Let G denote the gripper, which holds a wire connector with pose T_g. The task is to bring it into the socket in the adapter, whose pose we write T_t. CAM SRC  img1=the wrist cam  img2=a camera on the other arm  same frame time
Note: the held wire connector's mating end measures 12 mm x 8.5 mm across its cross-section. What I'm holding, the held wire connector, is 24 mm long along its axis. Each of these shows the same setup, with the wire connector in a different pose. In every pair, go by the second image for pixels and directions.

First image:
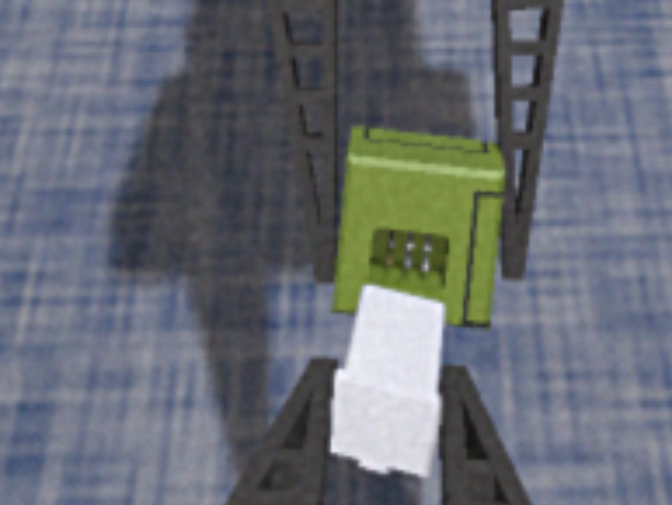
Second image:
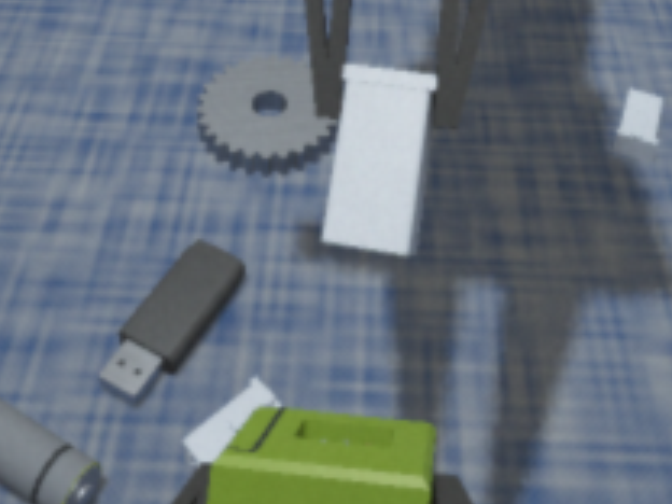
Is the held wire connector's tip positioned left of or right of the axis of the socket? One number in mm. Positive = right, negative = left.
1
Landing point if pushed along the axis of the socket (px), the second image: (355, 436)

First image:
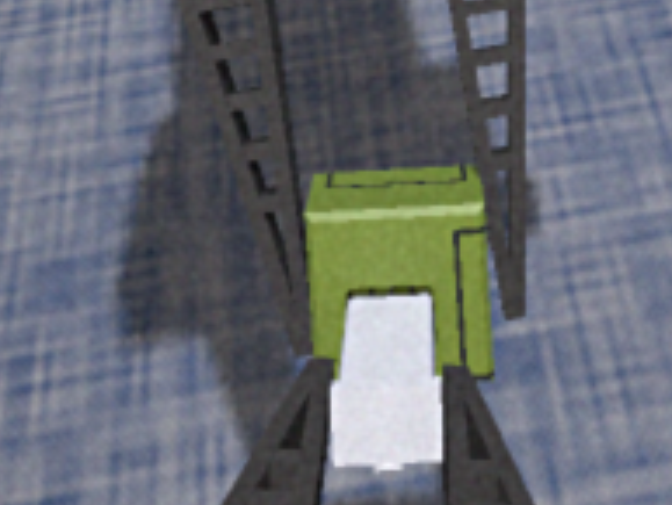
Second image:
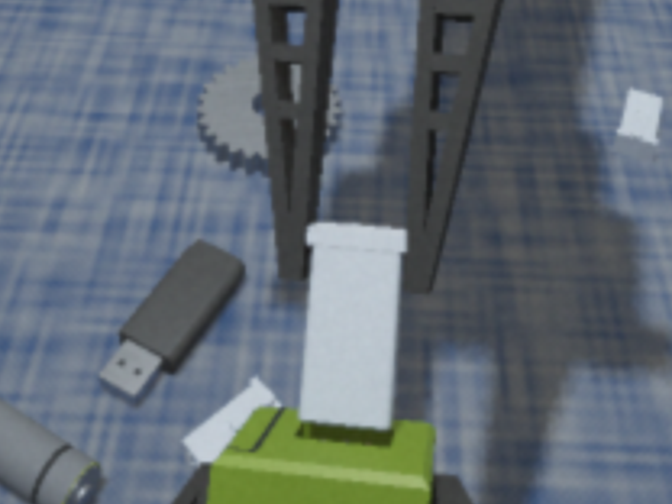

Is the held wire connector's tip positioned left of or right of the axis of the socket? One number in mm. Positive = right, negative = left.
0
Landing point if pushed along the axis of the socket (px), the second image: (345, 432)

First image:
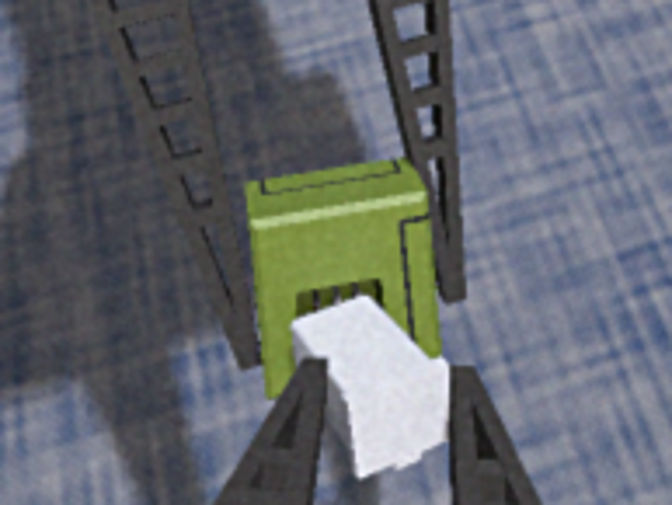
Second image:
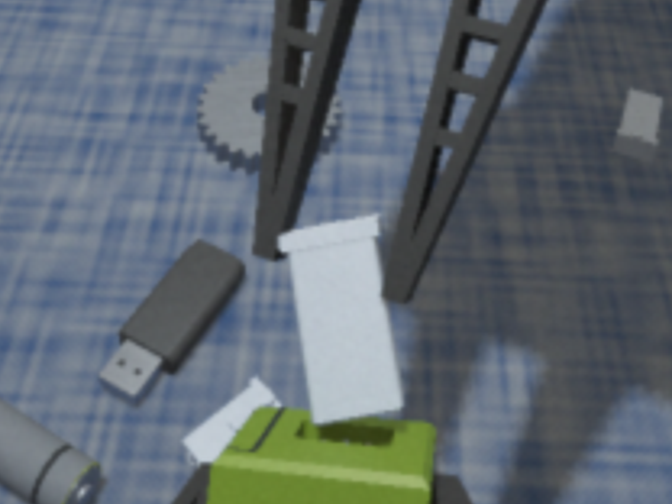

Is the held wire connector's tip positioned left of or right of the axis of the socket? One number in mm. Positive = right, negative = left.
2
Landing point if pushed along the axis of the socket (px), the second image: (358, 431)

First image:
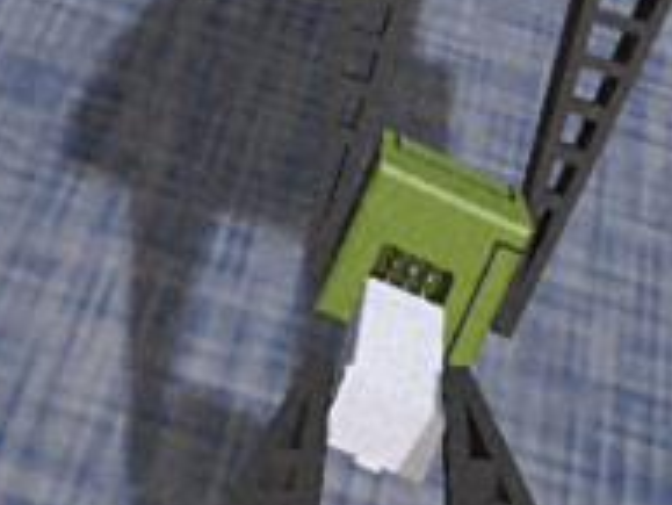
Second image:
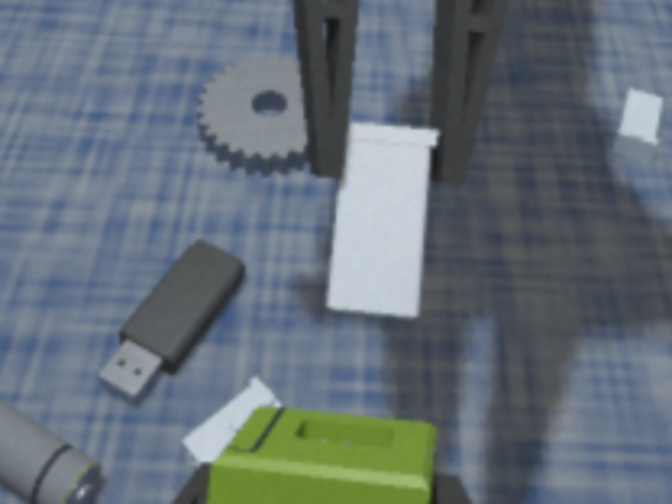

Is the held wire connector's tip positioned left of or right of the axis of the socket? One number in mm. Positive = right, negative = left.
3
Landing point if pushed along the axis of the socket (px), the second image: (364, 439)

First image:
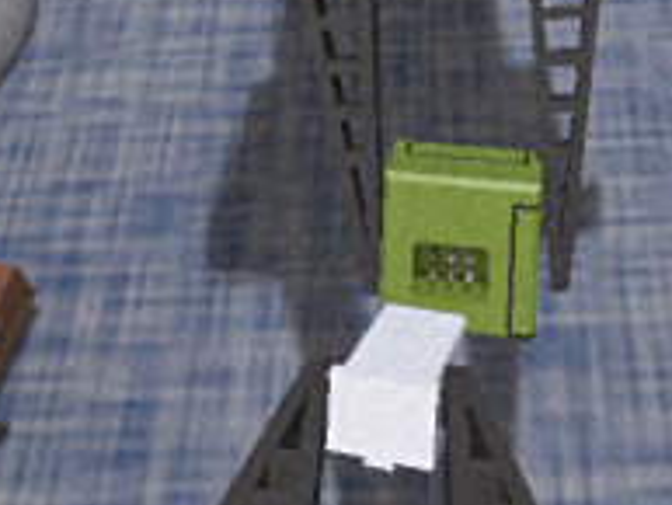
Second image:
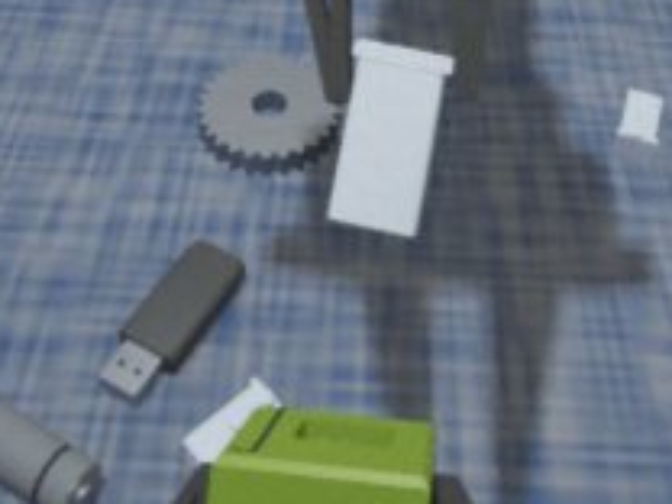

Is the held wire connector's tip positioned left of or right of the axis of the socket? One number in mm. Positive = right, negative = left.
2
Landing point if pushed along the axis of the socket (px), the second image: (358, 439)

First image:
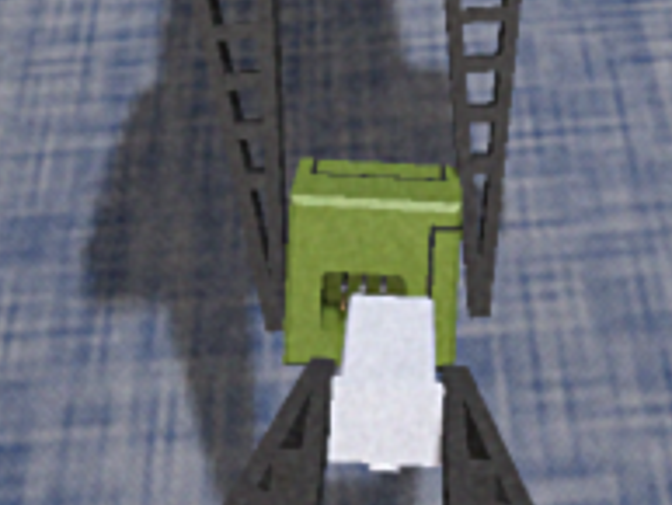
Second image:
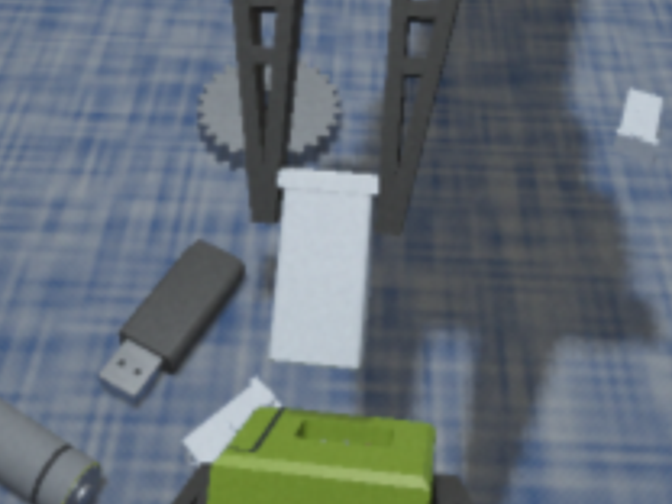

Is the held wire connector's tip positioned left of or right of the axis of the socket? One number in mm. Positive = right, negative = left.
-4
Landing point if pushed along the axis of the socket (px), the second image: (311, 432)
